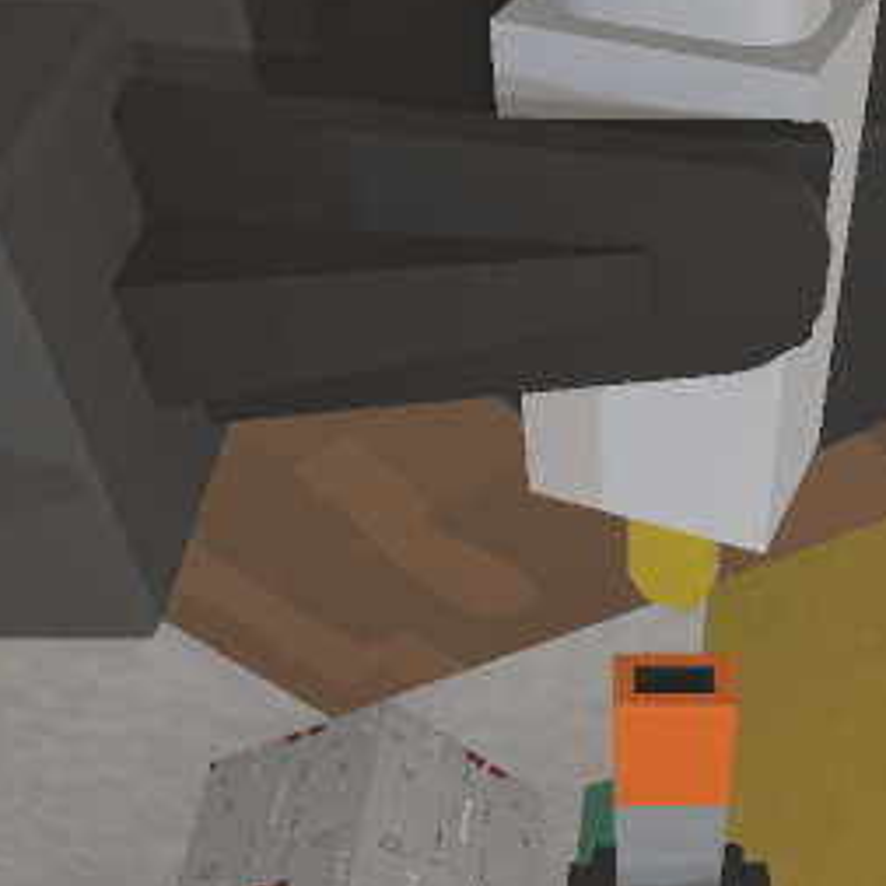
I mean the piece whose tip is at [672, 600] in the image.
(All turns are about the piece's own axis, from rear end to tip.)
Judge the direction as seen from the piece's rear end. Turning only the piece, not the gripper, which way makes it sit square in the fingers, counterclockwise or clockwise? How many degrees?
22° counterclockwise
